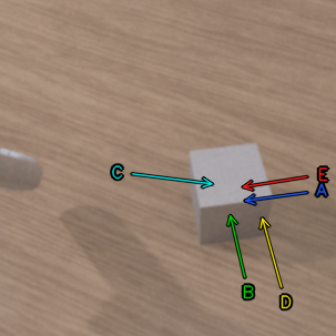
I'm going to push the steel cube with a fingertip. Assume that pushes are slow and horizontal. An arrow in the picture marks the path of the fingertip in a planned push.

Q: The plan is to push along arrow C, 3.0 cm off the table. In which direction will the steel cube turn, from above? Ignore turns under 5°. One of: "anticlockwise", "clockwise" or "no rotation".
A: no rotation

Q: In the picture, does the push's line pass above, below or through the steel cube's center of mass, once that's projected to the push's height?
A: Through it

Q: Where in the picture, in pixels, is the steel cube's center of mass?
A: [228, 194]

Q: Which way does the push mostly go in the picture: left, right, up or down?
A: right
